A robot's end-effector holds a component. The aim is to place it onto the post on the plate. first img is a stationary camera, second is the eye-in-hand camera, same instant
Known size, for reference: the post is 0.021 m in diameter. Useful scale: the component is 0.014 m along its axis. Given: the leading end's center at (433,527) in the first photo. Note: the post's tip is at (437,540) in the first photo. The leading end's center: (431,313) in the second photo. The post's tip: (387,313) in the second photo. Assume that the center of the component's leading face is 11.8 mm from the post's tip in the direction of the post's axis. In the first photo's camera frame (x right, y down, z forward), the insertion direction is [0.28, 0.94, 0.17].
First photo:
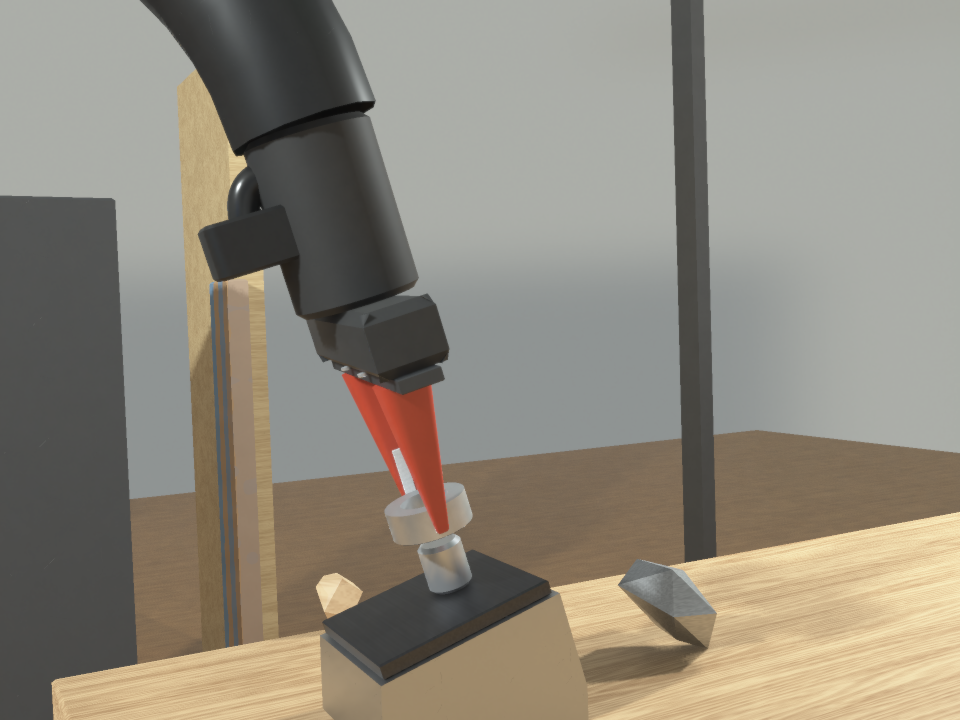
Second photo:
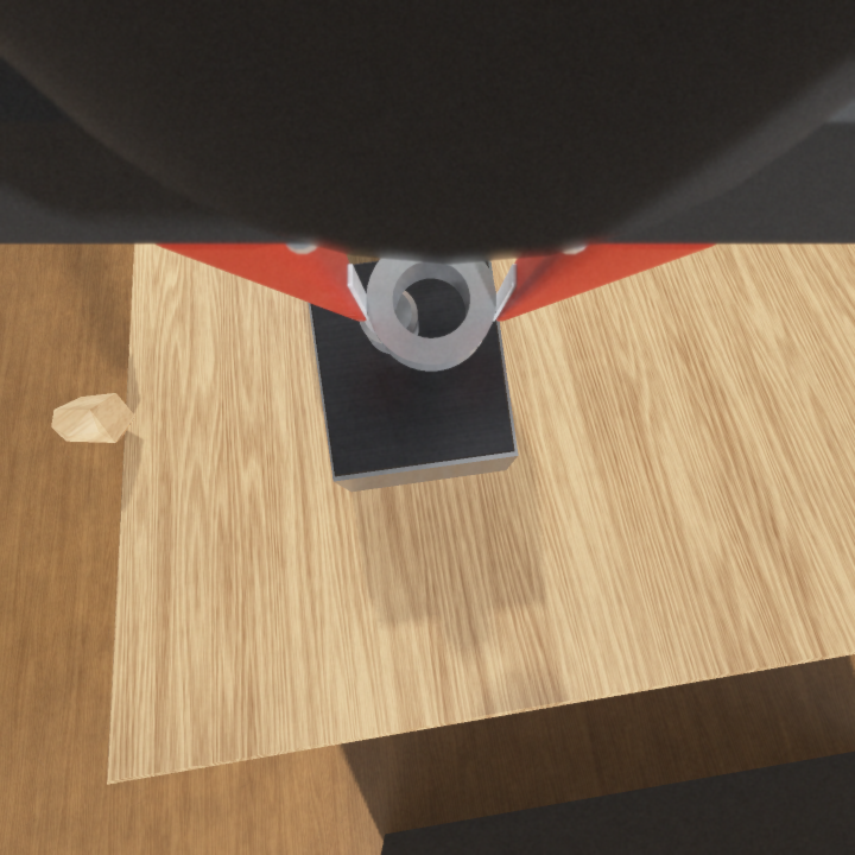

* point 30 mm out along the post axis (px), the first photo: (419,481)
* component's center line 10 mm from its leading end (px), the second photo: (431,303)
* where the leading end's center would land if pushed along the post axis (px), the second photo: (430,322)
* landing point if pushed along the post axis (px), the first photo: (440,551)
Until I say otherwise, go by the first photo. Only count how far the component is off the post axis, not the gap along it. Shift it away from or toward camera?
Away
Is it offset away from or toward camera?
Toward
